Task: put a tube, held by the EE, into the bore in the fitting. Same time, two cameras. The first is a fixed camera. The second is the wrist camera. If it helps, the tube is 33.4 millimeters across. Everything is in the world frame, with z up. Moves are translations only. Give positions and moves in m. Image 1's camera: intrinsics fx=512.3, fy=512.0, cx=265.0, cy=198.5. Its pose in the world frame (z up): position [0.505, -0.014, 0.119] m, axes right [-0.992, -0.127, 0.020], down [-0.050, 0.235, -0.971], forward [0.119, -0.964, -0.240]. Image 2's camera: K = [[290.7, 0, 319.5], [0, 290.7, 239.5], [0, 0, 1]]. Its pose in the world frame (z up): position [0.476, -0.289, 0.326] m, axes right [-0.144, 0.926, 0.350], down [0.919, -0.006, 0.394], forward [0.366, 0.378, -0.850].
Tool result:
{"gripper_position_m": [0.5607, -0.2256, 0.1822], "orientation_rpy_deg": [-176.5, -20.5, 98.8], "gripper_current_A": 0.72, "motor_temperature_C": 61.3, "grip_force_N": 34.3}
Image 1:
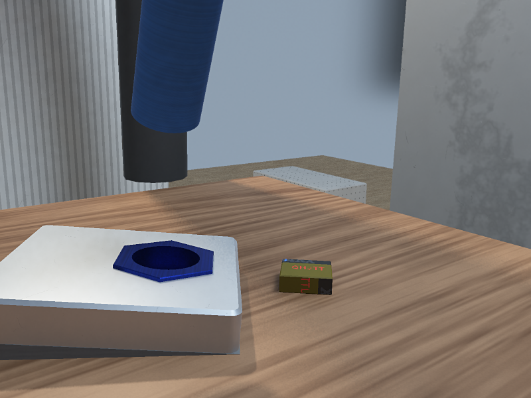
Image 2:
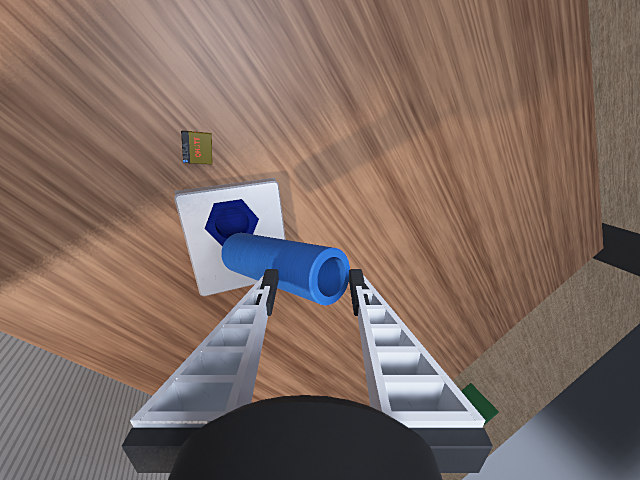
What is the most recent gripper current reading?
0.72 A
